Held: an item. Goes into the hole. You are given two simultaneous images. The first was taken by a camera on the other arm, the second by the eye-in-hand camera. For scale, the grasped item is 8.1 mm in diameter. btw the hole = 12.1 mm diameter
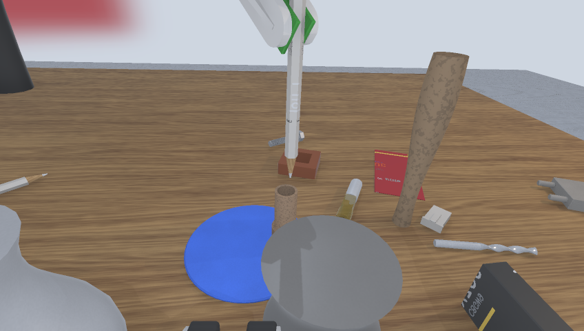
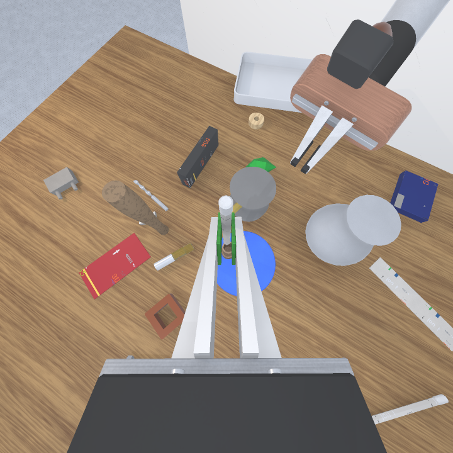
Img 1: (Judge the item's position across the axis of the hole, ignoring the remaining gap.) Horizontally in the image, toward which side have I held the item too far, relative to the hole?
The right.
